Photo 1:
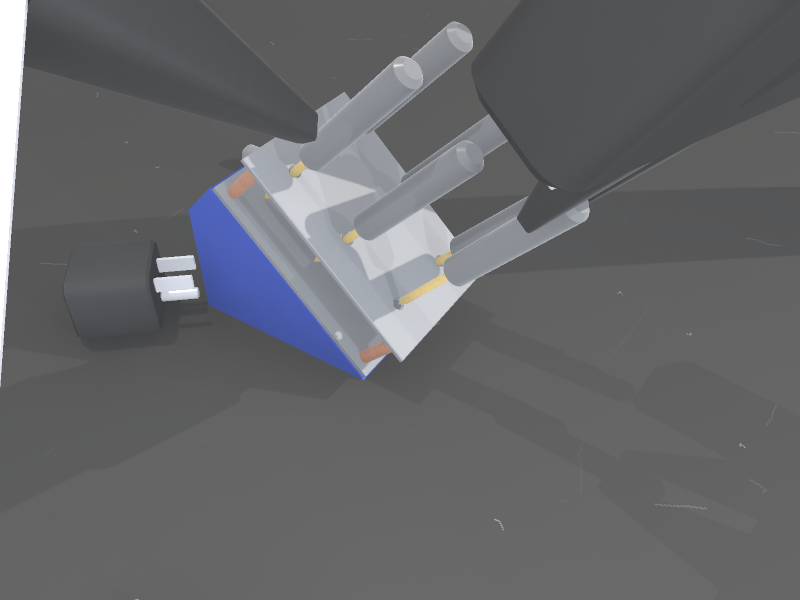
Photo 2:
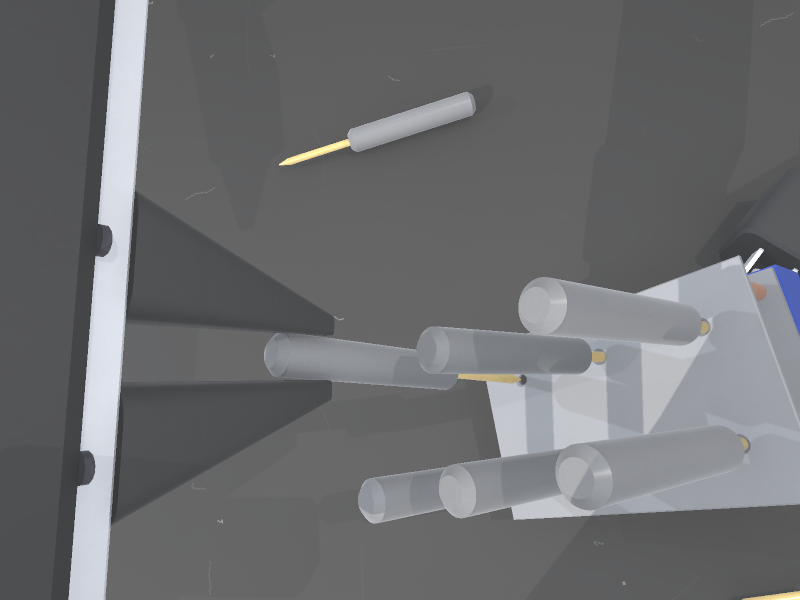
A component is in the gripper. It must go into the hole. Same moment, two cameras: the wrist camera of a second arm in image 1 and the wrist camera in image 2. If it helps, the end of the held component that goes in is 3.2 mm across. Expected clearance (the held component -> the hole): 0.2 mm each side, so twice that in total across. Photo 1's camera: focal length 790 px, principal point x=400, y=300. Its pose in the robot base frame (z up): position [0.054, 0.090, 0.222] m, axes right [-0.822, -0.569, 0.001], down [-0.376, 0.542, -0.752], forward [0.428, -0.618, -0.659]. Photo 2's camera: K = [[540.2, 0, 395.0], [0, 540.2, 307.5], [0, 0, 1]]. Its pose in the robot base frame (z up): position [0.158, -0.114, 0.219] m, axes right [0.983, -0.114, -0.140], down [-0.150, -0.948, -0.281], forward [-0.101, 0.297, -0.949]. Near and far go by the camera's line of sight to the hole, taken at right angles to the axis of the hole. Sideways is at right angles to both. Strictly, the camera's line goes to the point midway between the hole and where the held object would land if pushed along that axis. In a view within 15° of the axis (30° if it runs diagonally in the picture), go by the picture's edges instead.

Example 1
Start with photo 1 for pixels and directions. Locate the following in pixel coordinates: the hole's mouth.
x=398, y=303
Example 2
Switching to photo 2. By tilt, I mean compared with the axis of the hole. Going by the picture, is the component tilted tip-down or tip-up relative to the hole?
tip-down
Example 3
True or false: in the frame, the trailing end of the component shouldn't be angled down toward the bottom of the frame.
False
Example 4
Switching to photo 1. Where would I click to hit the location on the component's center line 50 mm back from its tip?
x=480, y=257
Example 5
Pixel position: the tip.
x=398, y=303
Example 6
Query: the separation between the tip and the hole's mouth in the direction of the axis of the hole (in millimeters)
0.2 mm
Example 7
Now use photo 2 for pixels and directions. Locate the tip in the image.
x=520, y=379
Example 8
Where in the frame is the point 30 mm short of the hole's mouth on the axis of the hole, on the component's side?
x=459, y=380
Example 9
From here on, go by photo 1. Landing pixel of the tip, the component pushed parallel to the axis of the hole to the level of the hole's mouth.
x=398, y=303
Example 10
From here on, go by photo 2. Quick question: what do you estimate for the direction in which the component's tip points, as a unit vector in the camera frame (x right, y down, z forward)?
[0.76, 0.15, 0.64]
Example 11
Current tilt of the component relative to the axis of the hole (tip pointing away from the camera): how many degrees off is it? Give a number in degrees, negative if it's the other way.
1.7
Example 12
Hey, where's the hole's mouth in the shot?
x=521, y=379
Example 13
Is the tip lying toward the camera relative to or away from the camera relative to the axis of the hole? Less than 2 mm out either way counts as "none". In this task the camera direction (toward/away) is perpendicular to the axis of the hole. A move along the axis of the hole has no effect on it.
none
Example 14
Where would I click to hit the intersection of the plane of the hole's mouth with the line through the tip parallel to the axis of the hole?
x=521, y=379
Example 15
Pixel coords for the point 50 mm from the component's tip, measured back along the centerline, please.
x=412, y=368
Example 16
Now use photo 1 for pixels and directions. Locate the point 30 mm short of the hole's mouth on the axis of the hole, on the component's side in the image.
x=449, y=277
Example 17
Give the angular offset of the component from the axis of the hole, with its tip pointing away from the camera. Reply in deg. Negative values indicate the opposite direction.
3.9
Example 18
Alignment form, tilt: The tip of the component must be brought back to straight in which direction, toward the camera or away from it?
The tip must be brought back 3.9° toward the camera.
